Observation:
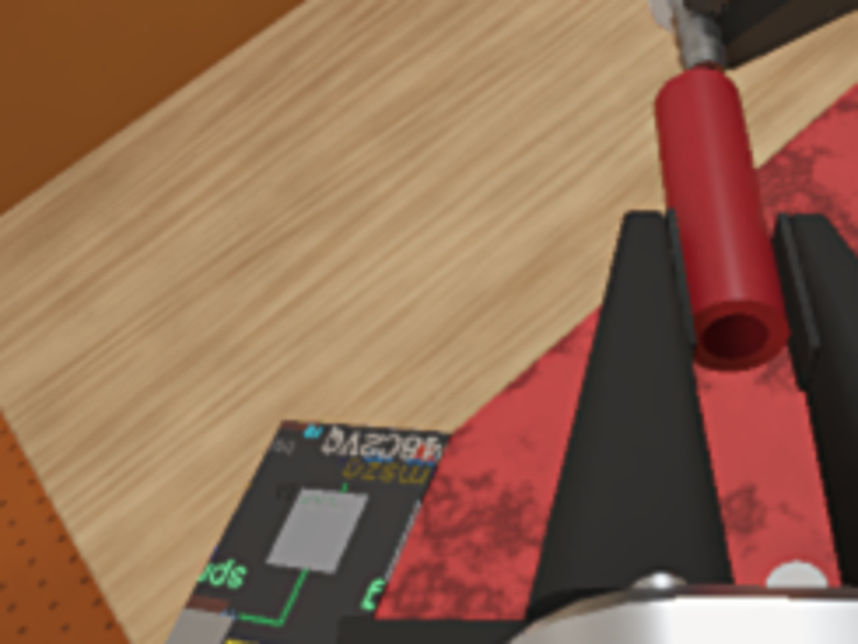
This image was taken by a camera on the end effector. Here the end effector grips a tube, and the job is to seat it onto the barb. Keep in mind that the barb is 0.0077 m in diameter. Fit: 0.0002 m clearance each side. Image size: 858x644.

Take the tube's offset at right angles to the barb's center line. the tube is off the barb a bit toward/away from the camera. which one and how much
toward, 1.6 mm
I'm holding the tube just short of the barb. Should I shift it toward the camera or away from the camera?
I should shift it away from the camera.
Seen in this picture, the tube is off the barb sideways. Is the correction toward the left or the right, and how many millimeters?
Toward the right, 2.2 mm
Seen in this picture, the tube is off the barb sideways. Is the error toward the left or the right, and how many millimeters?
Toward the left, 2.2 mm
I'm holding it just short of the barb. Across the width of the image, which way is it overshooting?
To the left.
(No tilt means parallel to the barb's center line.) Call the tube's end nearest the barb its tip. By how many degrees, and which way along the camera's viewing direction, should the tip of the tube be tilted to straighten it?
6.3° away from the camera
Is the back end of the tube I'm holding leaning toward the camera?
No.
